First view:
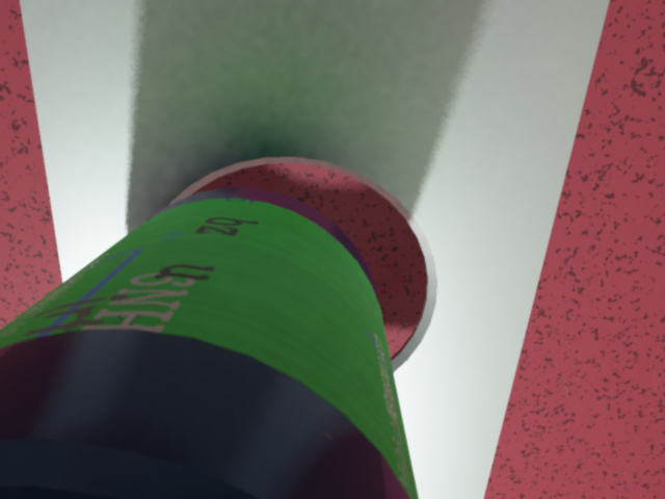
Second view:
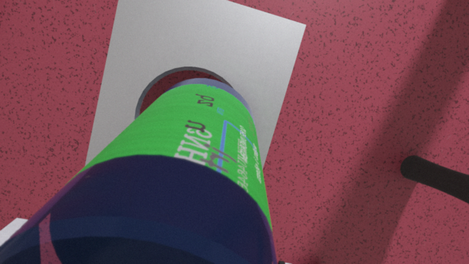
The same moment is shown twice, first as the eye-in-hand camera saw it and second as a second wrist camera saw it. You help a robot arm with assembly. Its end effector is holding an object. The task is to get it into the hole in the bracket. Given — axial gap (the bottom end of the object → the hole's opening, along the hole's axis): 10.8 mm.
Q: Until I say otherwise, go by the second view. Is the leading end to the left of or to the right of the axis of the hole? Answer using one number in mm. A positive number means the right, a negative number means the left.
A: 9.2
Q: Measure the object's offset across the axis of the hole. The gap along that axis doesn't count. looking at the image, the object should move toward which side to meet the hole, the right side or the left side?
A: the left side
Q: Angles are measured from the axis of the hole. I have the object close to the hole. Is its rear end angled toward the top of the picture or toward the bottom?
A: Bottom
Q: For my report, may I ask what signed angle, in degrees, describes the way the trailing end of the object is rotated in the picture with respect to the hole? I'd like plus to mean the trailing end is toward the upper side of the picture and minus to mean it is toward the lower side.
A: -16°
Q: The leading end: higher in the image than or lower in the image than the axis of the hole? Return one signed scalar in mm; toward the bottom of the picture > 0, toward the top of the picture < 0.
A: 2.2
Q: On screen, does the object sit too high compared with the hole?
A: No
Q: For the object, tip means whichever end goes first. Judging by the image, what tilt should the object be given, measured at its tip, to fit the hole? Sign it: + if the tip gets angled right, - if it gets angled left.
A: -3°
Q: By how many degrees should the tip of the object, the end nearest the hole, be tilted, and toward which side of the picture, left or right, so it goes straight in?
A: 3° to the left
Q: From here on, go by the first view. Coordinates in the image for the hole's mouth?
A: (289,294)
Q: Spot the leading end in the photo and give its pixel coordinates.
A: (243,320)
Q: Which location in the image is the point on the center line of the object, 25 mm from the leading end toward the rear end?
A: (226,366)
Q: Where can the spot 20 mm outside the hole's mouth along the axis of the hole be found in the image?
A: (284,347)
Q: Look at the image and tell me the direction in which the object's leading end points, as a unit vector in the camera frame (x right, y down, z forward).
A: [0.00, -0.24, 0.97]
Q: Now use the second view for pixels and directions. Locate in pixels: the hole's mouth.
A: (190,123)
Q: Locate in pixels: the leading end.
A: (203,128)
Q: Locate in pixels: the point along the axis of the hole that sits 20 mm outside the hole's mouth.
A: (185,127)
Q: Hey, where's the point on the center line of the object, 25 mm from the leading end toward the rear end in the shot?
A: (197,148)
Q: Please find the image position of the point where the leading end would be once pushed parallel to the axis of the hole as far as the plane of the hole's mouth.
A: (205,126)
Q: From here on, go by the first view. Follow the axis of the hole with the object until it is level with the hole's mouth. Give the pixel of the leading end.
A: (249,294)
